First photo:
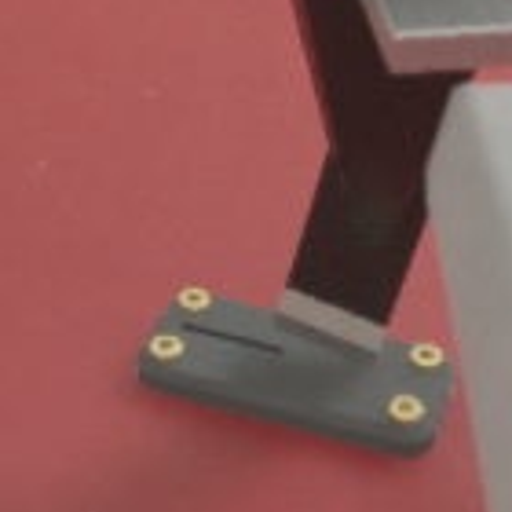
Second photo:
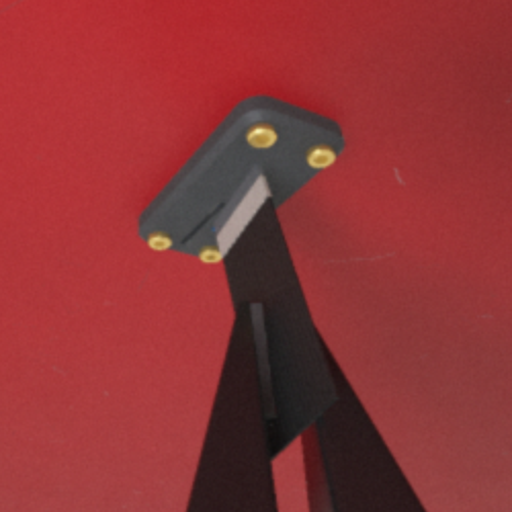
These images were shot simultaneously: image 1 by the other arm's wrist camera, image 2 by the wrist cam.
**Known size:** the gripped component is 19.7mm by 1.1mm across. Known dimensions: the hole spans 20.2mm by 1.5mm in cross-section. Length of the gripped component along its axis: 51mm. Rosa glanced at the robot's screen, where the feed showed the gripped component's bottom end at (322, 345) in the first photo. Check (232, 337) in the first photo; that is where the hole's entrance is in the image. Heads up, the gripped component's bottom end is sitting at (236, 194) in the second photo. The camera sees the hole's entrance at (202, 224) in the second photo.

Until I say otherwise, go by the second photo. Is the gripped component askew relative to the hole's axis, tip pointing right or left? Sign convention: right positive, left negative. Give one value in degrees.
-6.4
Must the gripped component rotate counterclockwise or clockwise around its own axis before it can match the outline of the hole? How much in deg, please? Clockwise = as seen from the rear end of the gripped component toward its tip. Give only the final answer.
Clockwise, 1.3°
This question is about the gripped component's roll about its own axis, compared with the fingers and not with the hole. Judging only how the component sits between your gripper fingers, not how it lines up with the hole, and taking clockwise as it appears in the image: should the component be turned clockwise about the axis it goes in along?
No
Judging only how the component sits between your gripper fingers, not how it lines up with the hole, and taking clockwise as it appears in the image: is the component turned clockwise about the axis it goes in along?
Yes
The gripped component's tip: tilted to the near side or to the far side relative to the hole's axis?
Far side
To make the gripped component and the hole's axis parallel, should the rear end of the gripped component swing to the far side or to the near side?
Far side
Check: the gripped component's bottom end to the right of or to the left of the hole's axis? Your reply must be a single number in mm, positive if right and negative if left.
8.3
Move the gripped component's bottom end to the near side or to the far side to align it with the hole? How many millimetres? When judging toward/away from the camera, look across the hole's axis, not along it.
Far side, 15.2 mm
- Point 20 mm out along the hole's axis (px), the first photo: (231, 253)
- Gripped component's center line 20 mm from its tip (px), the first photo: (349, 266)
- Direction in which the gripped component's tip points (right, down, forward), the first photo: [-0.16, 0.81, 0.57]
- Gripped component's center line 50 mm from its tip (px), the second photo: (298, 422)
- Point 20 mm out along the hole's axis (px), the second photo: (207, 303)
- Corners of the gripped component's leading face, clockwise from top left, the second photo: (256, 162), (260, 163), (217, 224), (213, 223)
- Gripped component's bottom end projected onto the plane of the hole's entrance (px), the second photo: (235, 186)
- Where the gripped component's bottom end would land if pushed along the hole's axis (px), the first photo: (322, 354)
